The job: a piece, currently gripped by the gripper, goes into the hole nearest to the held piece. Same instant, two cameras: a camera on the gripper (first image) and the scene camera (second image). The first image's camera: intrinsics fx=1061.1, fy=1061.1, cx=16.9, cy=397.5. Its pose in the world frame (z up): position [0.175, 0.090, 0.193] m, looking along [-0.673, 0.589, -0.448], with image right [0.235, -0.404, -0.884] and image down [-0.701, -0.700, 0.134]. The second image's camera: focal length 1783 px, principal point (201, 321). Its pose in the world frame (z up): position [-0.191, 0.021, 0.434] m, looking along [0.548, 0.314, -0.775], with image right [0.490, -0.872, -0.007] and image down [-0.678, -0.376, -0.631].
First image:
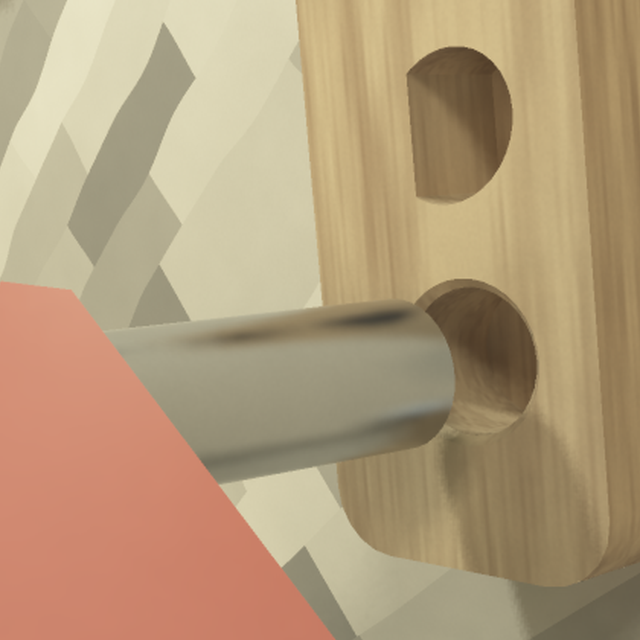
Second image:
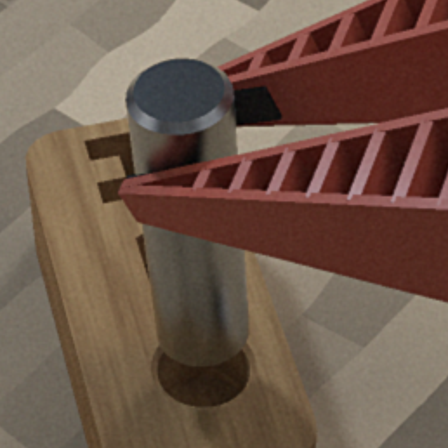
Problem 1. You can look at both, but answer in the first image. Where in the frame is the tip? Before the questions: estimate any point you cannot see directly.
(404, 373)

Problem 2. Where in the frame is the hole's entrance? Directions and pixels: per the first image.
(463, 362)

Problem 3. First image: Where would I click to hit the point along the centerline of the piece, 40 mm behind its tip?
(205, 402)

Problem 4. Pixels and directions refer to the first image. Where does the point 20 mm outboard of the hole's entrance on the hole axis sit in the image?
(380, 377)

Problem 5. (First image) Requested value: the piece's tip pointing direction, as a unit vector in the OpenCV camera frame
[0.91, -0.12, 0.40]

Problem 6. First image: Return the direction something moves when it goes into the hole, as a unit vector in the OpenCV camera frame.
[0.88, -0.13, 0.45]

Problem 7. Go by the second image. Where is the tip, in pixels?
(203, 334)

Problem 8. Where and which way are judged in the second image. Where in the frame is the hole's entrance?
(203, 366)

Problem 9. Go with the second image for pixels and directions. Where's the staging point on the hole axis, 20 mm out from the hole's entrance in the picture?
(203, 321)

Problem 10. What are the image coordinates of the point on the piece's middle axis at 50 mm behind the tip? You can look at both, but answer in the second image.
(190, 210)

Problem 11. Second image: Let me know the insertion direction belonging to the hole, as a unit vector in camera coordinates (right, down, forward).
[0.01, 0.63, 0.78]

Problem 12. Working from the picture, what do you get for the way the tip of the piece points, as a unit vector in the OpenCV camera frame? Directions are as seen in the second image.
[0.06, 0.63, 0.78]

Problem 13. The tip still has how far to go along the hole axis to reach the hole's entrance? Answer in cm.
1.43 cm

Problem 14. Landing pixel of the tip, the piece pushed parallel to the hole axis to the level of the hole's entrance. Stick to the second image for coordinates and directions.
(203, 366)

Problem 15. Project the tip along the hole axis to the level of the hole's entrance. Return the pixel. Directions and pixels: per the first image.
(463, 362)

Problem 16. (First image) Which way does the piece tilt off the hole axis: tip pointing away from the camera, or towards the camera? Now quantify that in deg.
Towards, 3°

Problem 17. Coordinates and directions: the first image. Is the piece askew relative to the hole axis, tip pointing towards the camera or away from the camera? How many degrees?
Towards, 3°
